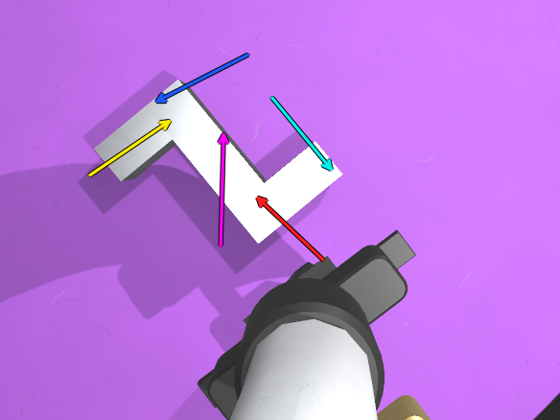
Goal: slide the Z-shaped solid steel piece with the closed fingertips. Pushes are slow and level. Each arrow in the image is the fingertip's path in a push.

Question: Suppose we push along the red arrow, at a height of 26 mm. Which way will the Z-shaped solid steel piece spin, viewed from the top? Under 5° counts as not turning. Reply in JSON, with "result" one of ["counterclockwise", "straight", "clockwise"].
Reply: {"result": "straight"}
